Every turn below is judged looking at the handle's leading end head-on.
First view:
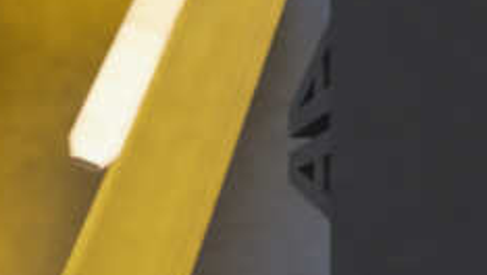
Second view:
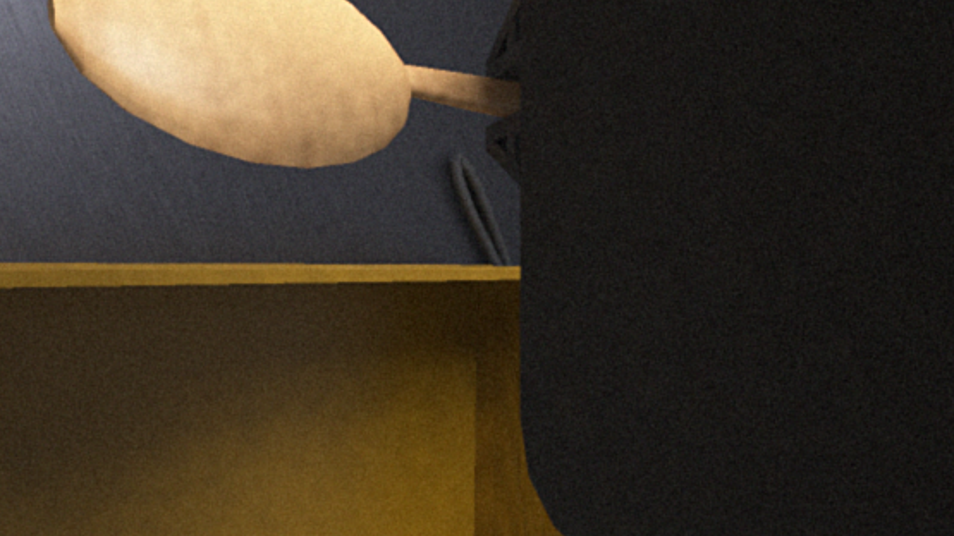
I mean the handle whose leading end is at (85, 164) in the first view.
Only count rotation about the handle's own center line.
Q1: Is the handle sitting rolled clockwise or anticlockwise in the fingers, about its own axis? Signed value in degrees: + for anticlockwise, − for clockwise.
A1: -25
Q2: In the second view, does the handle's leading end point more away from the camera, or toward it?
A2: Away
